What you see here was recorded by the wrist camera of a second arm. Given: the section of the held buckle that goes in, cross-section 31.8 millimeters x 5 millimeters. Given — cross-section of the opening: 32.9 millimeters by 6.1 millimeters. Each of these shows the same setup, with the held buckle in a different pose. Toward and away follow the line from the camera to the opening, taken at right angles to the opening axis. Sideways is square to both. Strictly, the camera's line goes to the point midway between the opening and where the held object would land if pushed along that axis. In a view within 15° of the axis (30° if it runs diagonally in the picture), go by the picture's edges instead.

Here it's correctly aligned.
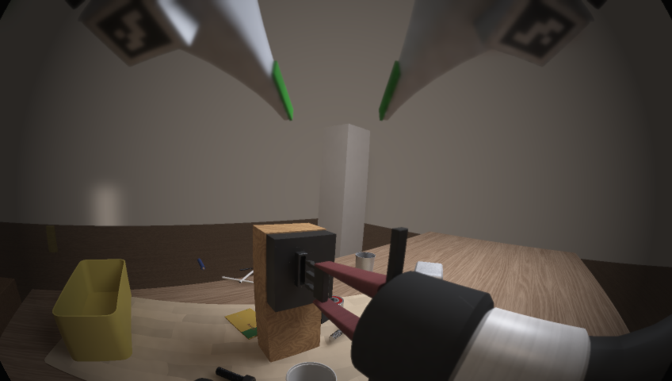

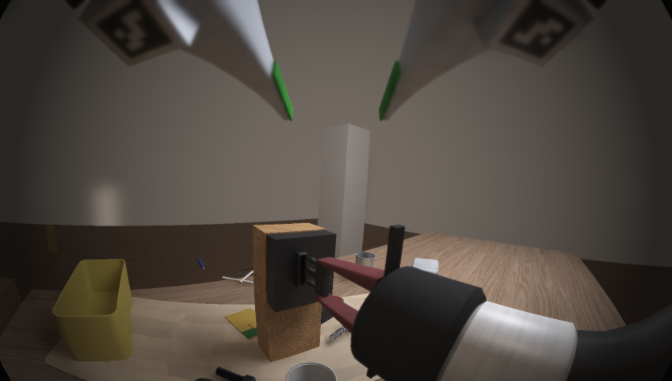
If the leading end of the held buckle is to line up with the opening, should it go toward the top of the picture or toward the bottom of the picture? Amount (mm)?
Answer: down, 4 mm
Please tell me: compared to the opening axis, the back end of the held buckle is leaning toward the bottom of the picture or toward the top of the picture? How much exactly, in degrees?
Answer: up, 2°
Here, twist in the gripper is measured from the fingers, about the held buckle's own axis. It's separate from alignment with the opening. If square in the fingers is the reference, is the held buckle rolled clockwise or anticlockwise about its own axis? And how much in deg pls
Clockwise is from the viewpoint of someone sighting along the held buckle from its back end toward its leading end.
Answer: clockwise, 2°
